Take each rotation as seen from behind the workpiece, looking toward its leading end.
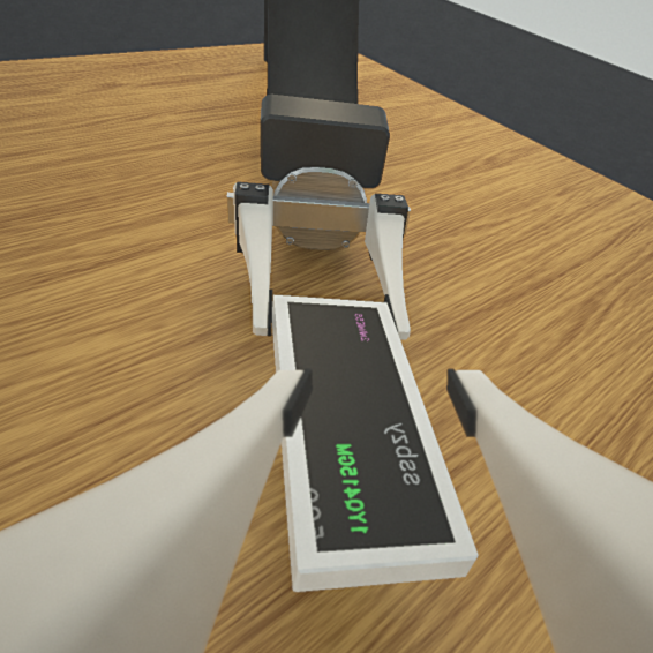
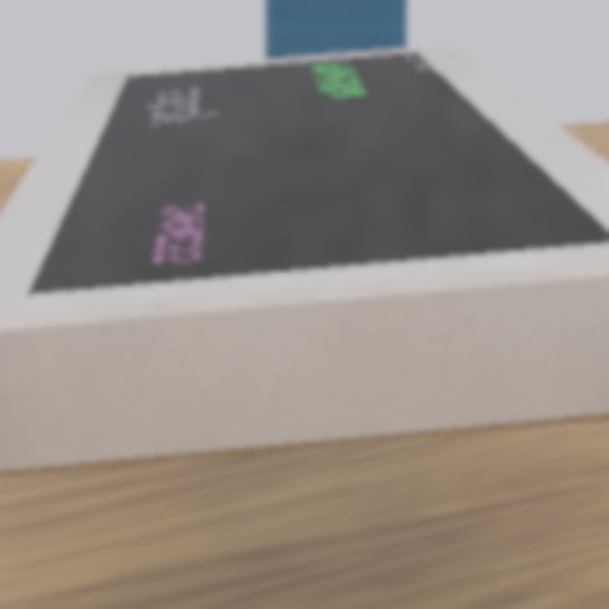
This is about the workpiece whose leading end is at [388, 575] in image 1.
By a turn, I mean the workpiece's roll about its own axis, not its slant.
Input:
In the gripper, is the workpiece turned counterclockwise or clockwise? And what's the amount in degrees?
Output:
4 deg counterclockwise
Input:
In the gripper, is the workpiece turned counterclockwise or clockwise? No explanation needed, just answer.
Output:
counterclockwise
